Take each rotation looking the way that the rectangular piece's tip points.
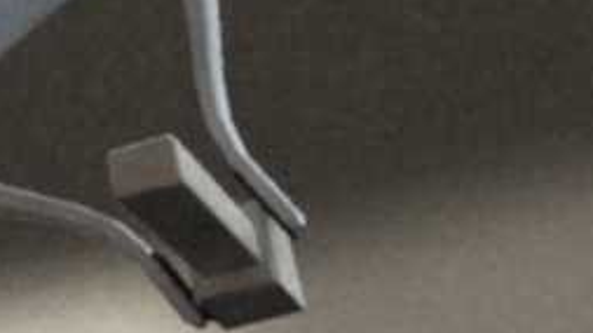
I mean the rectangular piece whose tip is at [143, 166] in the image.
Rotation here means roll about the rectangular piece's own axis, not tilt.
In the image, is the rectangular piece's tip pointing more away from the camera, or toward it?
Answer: toward

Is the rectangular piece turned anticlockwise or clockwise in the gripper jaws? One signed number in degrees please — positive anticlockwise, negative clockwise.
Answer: 28

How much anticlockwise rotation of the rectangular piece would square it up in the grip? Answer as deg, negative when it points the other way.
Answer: -28
